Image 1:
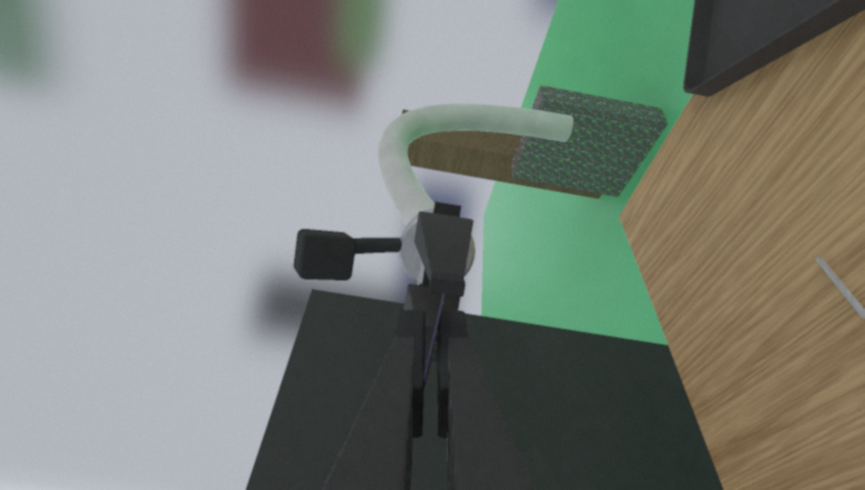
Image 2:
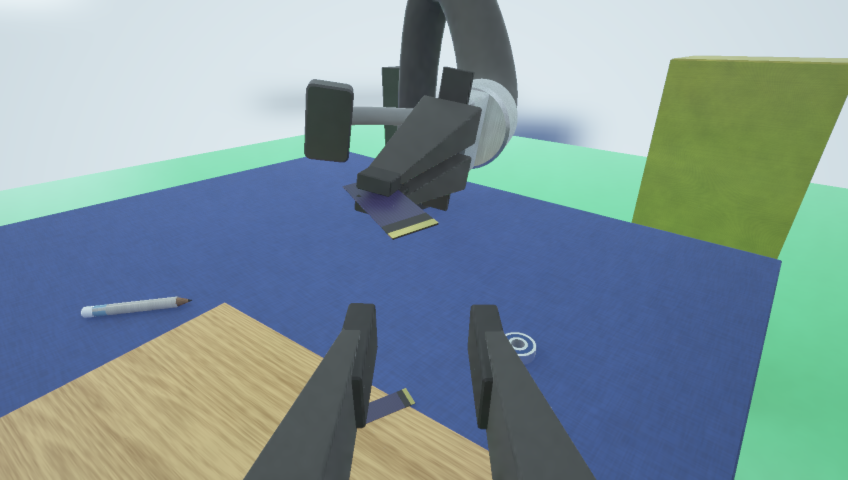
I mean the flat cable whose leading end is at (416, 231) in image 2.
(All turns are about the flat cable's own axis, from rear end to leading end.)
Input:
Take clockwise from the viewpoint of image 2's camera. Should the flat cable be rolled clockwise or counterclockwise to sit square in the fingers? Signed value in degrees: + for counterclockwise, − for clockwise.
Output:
-13
